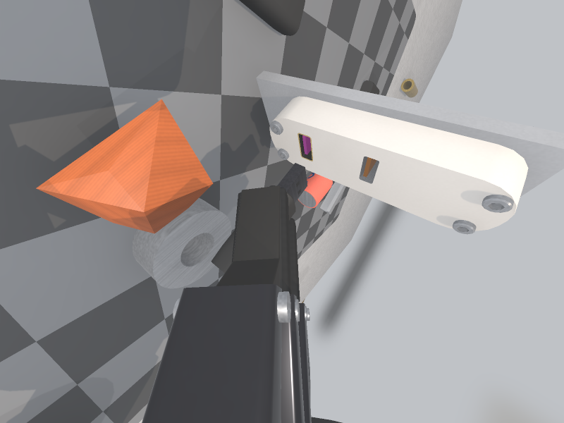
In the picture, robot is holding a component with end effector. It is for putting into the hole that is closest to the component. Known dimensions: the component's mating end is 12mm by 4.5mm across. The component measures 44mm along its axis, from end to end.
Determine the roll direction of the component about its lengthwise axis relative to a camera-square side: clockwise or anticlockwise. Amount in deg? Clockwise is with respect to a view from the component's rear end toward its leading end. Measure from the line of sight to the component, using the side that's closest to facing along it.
anticlockwise, 26°
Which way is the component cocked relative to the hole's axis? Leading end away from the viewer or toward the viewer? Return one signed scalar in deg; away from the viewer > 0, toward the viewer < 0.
-1
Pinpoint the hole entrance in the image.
(305,147)
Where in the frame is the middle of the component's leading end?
(301,174)
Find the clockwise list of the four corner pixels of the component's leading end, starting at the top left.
(295,162), (305,166), (307,185), (298,181)
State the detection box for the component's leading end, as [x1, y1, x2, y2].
[295, 162, 307, 185]
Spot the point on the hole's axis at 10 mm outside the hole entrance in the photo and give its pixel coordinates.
(292,165)
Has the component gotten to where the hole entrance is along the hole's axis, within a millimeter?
no
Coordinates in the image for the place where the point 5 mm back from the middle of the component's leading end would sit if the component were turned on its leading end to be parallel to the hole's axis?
(294,184)
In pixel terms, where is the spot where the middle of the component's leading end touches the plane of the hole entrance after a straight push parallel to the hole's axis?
(317,154)
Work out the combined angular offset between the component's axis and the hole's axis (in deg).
1°
